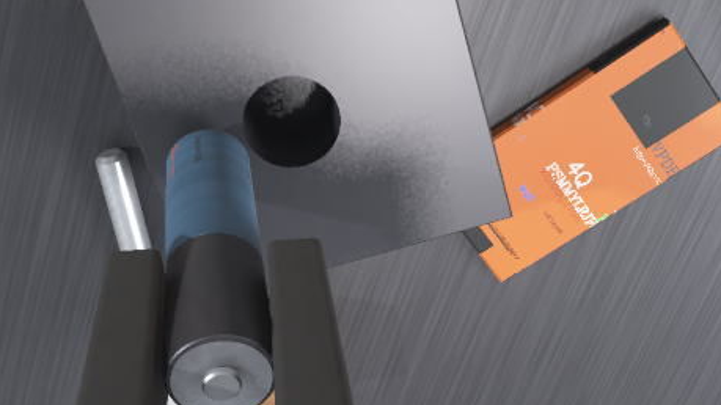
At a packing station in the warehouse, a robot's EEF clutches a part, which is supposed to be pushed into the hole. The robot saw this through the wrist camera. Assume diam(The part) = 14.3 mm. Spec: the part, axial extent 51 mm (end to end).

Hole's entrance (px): (291, 122)
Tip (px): (207, 164)
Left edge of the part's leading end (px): (166, 165)
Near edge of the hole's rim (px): (293, 75)
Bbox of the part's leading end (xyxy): [166, 128, 249, 198]
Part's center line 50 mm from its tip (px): (221, 380)
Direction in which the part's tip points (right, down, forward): [-0.07, -0.47, 0.88]
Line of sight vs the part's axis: 33°
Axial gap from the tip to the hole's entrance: 3.9 mm
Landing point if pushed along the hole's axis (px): (209, 155)
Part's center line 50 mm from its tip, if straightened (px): (186, 331)
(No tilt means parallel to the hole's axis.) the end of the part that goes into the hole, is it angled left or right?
left
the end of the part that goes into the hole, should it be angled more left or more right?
right
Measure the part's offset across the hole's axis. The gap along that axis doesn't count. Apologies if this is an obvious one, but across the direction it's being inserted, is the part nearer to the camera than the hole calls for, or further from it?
further
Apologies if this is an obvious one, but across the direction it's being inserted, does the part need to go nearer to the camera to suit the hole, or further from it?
nearer
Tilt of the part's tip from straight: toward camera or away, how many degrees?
Toward, 9°
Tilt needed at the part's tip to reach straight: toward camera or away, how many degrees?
Away, 9°
